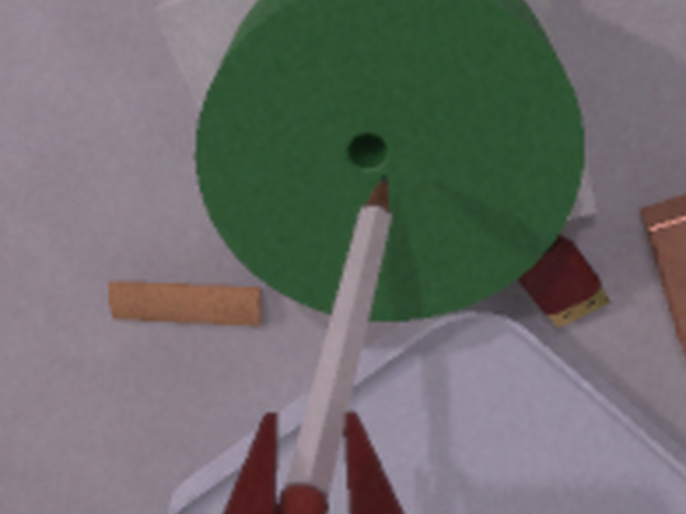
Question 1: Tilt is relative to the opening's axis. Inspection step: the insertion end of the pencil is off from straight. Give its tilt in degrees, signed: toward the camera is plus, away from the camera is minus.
8°

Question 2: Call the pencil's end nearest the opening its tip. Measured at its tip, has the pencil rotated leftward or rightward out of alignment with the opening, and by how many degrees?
Rightward, 8°

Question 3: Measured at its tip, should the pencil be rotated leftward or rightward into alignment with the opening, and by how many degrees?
Leftward, 8°

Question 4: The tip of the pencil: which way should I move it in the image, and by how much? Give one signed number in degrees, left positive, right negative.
8°

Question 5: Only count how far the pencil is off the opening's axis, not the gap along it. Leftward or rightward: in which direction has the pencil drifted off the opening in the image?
Rightward
